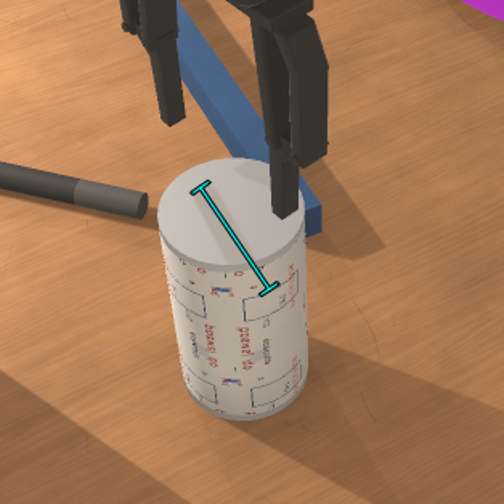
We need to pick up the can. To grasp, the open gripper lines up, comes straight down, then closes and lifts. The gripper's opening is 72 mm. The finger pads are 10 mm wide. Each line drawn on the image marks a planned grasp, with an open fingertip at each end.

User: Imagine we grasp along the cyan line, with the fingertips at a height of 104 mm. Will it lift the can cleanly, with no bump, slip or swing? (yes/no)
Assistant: yes
